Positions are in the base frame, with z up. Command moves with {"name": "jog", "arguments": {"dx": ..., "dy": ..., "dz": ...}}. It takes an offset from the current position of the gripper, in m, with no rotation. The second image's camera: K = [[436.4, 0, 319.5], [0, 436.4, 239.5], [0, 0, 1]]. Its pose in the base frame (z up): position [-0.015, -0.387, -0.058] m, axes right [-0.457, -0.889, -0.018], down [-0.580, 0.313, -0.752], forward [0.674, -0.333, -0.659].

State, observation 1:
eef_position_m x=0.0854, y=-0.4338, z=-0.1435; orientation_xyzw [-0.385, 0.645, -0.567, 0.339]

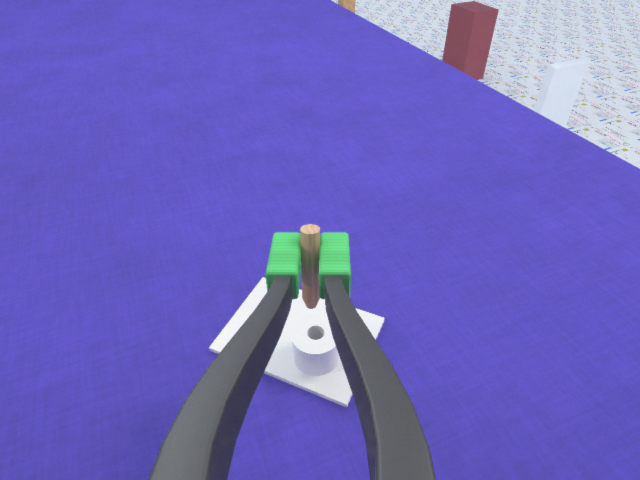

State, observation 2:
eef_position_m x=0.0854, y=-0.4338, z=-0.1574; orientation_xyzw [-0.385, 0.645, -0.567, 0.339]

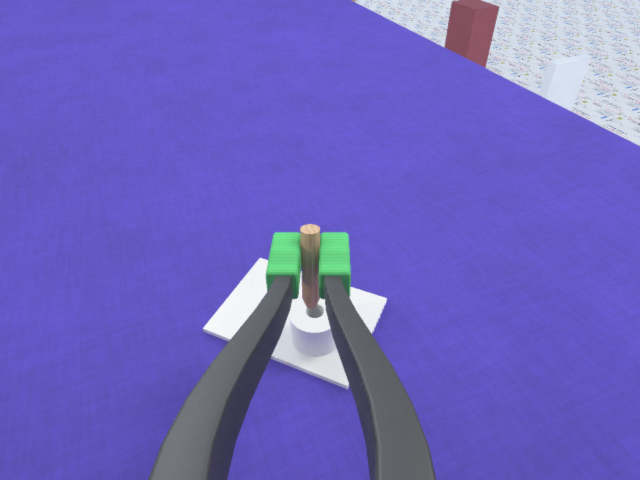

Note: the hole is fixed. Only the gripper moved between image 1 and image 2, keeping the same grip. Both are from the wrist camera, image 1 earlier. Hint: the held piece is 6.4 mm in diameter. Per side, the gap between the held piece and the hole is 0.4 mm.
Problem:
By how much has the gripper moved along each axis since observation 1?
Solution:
x=0.0000, y=0.0000, z=-0.0139
